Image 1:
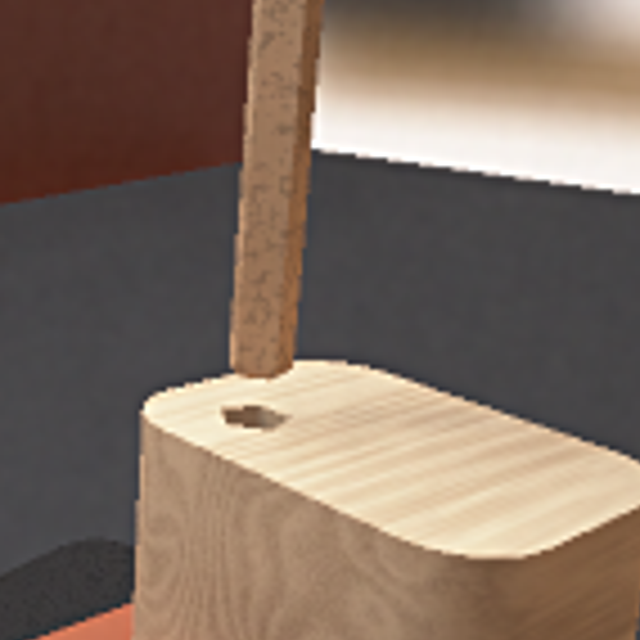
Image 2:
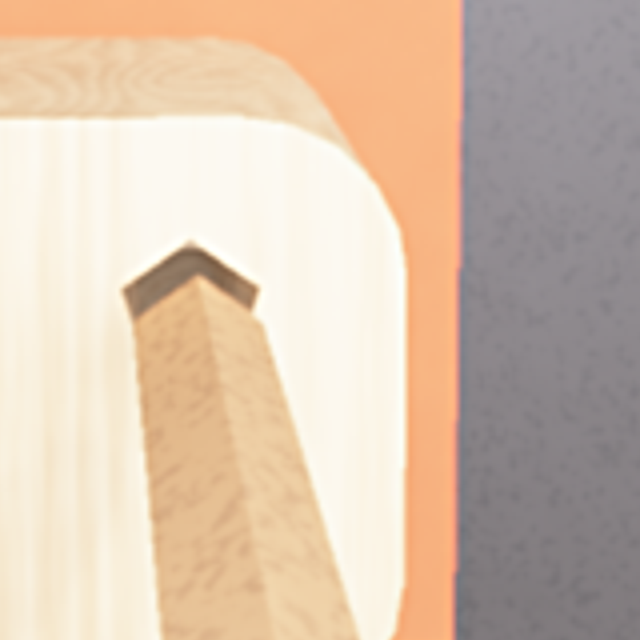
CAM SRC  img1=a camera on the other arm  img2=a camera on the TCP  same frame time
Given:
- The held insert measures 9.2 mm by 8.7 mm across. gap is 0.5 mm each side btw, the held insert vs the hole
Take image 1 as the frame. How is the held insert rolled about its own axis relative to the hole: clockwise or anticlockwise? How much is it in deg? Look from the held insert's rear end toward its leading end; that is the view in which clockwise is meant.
0 deg
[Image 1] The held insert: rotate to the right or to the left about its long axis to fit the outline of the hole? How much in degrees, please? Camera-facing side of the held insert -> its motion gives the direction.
0 deg
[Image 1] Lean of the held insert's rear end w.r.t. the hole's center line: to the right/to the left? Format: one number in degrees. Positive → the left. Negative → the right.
0
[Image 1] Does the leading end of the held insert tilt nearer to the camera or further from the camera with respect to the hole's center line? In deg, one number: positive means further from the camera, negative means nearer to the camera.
0
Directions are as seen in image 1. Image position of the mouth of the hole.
(254, 417)
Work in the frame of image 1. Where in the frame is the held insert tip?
(258, 371)
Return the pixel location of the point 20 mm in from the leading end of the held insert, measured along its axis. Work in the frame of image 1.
(269, 232)
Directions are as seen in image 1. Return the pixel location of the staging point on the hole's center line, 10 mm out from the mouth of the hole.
(259, 350)
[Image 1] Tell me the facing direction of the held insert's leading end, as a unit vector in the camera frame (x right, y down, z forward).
[-0.05, 0.96, 0.27]
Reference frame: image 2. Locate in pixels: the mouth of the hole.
(190, 310)
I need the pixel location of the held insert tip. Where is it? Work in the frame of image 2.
(197, 341)
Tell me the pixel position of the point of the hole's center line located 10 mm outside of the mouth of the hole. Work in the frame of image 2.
(198, 348)
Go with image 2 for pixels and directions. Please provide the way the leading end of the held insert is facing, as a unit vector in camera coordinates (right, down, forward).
[0.00, -0.13, 0.99]
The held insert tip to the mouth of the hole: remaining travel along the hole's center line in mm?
7 mm
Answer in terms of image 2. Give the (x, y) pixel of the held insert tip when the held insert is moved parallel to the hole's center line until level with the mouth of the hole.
(192, 315)
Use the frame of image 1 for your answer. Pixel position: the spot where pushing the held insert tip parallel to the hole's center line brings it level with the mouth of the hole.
(255, 416)
